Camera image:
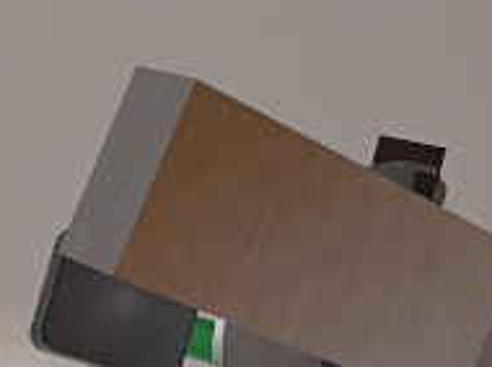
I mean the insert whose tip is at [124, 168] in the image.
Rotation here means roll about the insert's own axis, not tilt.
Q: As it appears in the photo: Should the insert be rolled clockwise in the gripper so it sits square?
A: No
